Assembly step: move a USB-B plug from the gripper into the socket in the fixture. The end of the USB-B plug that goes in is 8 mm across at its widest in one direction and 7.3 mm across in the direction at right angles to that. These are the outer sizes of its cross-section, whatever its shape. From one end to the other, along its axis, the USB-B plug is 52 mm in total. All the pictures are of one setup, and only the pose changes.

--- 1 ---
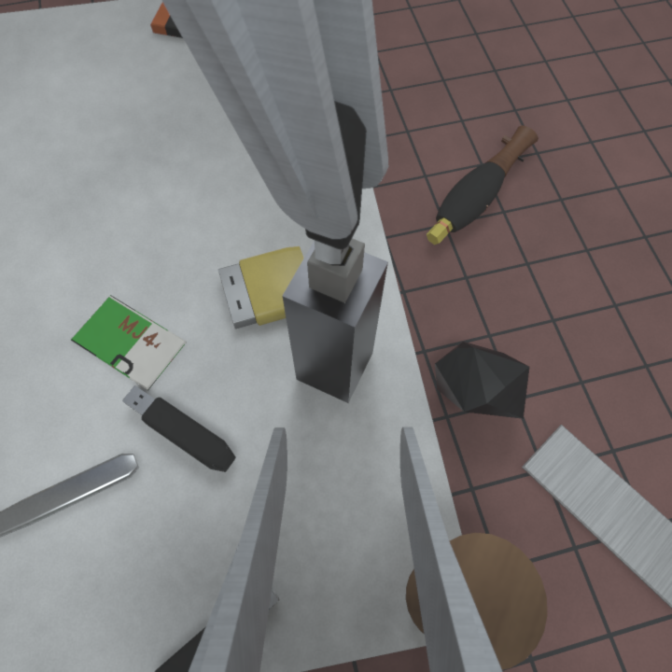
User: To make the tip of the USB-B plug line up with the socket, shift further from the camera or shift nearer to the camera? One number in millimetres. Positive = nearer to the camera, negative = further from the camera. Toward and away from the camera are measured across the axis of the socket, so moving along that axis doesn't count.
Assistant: -1.9
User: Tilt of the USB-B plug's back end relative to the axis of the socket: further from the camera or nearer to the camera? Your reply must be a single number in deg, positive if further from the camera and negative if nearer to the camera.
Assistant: 0
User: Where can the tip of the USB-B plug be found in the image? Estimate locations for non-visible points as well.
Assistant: [332, 252]
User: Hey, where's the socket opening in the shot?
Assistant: [336, 252]

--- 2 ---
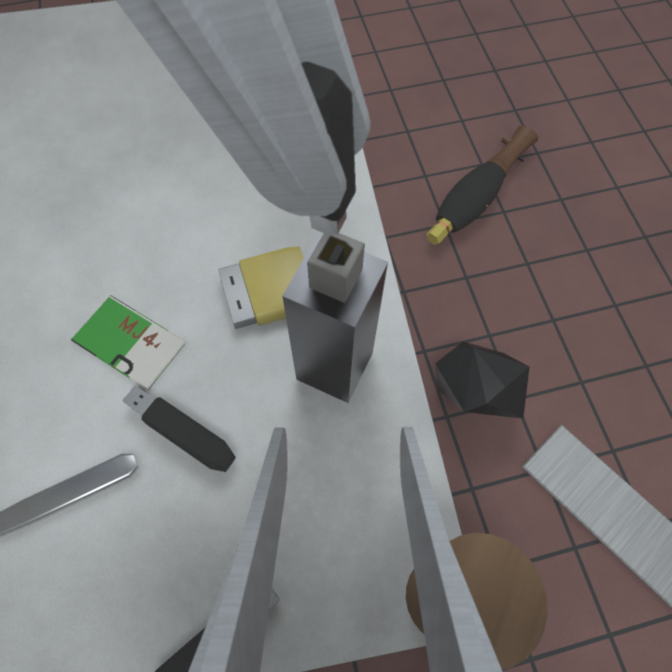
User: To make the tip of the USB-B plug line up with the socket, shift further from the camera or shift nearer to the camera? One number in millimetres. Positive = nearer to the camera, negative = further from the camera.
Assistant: 0.8
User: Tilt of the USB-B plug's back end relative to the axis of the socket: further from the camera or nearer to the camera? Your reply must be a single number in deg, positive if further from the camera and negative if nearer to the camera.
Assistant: -6
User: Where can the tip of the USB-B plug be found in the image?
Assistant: [330, 221]
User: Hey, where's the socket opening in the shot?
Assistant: [336, 252]

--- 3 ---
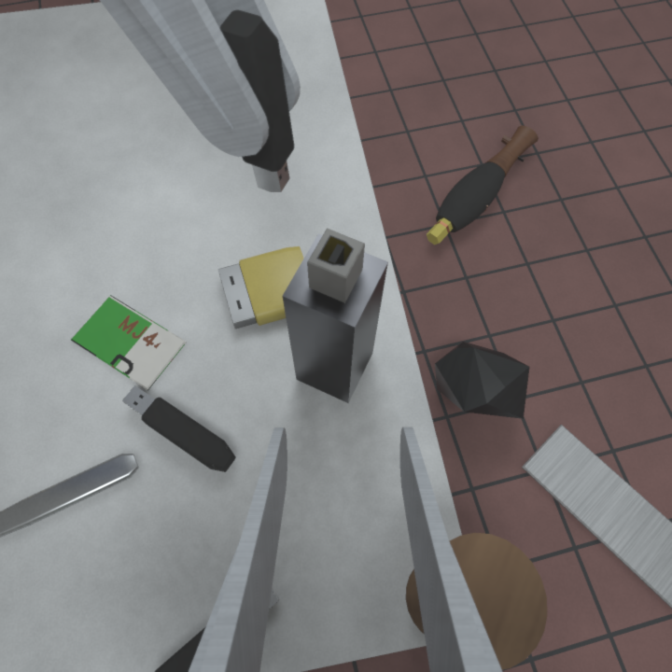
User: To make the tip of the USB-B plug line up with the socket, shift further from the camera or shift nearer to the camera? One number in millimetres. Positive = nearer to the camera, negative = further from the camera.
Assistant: 22.5
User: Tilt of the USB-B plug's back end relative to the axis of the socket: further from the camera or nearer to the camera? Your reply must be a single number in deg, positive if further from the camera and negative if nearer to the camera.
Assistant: 1
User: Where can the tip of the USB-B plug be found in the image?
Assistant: [274, 182]
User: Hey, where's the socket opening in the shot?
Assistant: [336, 252]

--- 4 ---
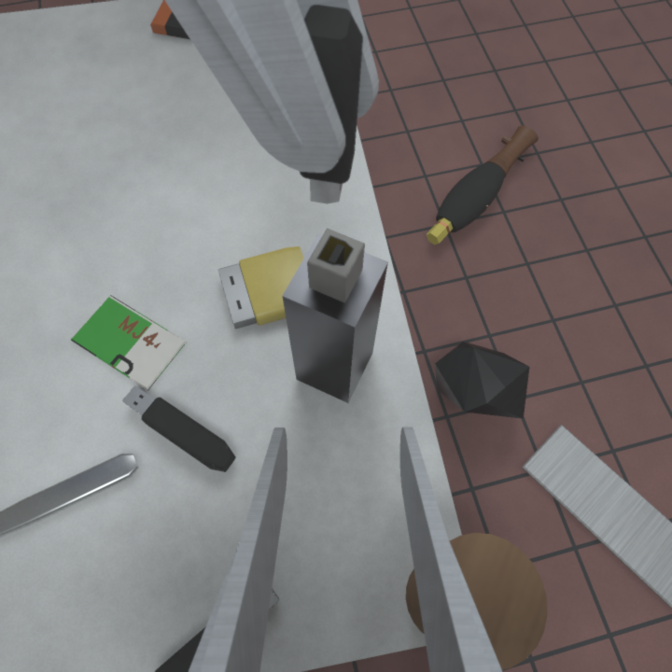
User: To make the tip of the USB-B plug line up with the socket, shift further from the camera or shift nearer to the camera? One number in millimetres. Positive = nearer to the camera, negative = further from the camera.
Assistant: 4.8
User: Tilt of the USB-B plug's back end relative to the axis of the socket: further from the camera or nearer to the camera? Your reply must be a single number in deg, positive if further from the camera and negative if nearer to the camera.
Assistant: -4
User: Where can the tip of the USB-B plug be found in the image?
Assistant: [327, 190]
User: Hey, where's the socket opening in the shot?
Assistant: [336, 252]
